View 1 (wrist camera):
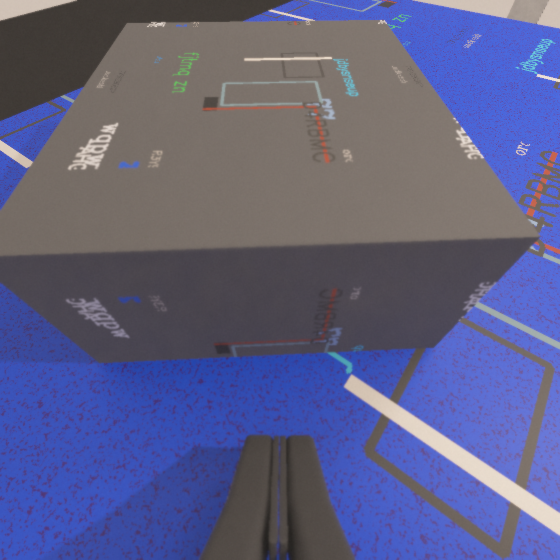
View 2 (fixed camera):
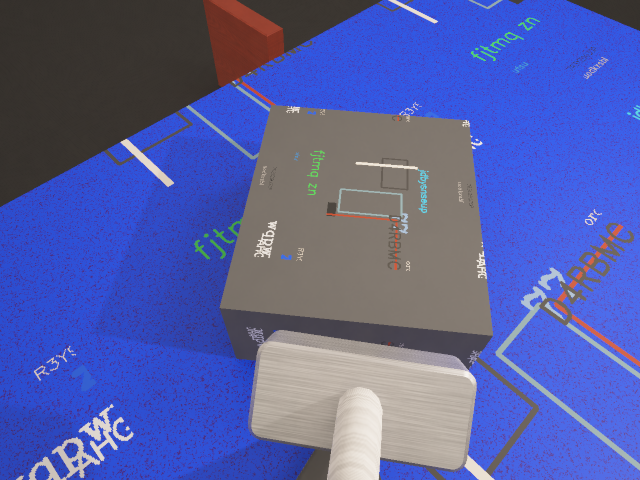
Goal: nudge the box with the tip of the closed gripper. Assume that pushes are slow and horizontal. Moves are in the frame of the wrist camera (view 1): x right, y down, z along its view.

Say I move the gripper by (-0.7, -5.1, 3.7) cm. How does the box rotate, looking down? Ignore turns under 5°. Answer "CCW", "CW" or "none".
none
